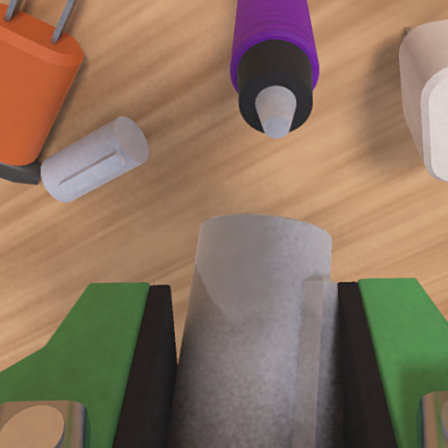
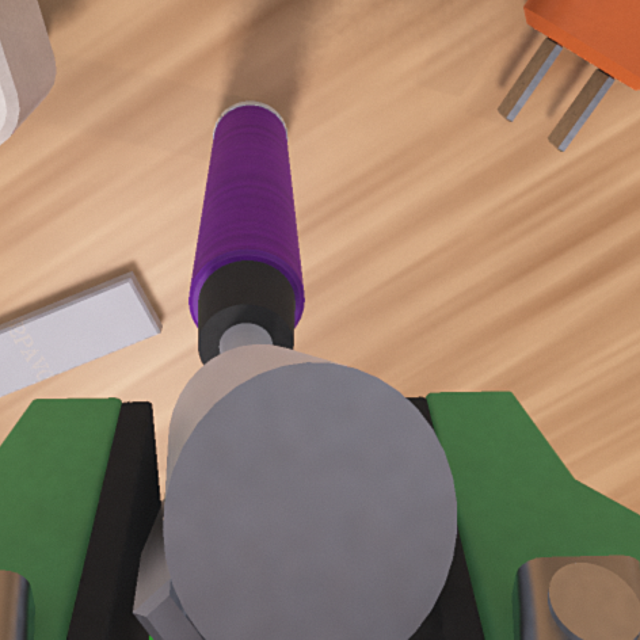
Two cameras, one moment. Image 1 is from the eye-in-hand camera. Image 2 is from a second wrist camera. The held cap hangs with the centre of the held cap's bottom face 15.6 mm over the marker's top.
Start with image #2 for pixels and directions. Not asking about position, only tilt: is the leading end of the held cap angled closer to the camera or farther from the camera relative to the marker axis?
Farther
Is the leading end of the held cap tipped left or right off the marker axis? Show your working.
Leading end at [258, 436]
20 mm back along its center line: [289, 480]
If it were straight, that would be at [259, 638]
The difference has a component of 28.0 px right
At about 15.22 px/mm, that's 28.0 / 15.22 = 1.8 mm
Its back end leans asin(1.8 / 20) = 5° that way, so its leading end points left
Answer: Left
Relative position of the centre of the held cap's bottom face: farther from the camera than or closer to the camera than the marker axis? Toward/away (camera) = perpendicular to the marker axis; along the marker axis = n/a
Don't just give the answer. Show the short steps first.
Image #2: leading end at [258, 436], marker at [245, 379]
Image #1: leading end at [266, 232], marker at [276, 127]
Let g be the gap along the axis, d the offset away from image #2's camera, and s the offset to the right in image #2
s ≈ 1.4 mm
In image #2 it looks 4.8 mm out along the axis: 0.58 g + 0.82 d - 0.01 s = 4.8
In image #1 it looks 12.7 mm out along the axis: 0.55 g - 0.83 d - 0.06 s = 12.7
Solving: g = 15.5 mm, d = -5.1 mm
Answer: Closer
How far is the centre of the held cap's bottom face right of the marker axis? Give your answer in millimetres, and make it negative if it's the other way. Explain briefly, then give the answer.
Leading end at [258, 436], marker at [245, 379]
Gap along the axis ≈ 15.6 mm
Pushed straight on, it lands at [258, 339]
Its miss has a component of 12.6 px right
Scale that way ≈ 9.24 px/mm
Offset = 12.6 / 9.24 = 1.4 mm
Answer: 1.4
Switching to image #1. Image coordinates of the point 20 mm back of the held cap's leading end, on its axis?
[246, 421]
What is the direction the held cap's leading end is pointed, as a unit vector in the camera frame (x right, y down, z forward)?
[0.10, -0.88, 0.47]
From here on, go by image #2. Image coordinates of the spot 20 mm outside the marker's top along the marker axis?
[242, 519]
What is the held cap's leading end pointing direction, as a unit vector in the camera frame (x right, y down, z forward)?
[-0.15, 0.21, 0.97]
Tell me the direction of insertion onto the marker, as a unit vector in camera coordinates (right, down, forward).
[-0.05, -0.32, 0.94]
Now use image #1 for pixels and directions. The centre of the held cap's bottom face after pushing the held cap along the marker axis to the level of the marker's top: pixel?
[265, 156]
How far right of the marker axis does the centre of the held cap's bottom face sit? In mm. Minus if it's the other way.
-1.6
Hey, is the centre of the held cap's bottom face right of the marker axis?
No
